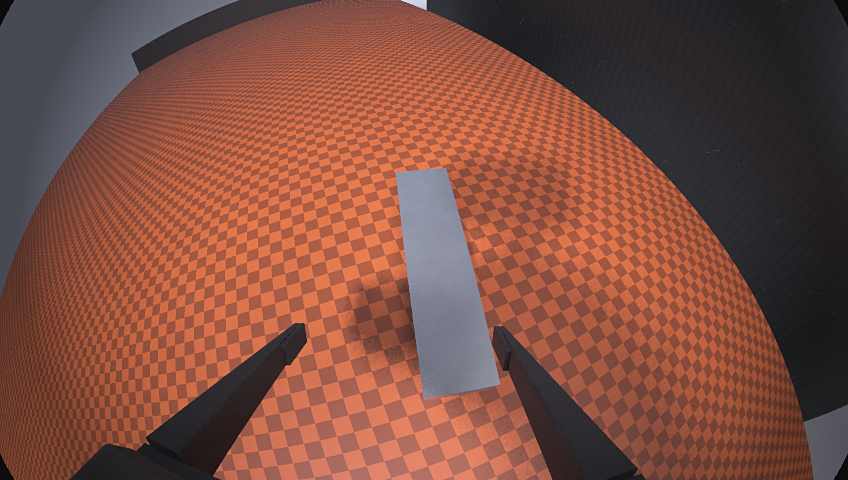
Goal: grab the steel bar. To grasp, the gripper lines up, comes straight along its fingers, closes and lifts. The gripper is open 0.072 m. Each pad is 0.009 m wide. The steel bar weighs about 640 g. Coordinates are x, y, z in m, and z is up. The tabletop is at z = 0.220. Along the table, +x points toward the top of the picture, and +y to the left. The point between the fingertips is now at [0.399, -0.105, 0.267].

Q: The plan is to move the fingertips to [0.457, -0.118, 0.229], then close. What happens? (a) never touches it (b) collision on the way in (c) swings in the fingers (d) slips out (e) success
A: e

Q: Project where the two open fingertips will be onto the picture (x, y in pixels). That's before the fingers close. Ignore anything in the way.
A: [367, 258] and [490, 258]

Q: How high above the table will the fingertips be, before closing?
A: 0.009 m

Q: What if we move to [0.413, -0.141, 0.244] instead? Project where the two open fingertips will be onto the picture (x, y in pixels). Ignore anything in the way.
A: [402, 323] and [550, 318]

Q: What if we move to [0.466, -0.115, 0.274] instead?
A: [349, 194] and [498, 194]

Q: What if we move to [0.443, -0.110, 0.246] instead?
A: [343, 263] and [483, 263]

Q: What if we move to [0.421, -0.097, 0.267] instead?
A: [297, 282] and [467, 284]
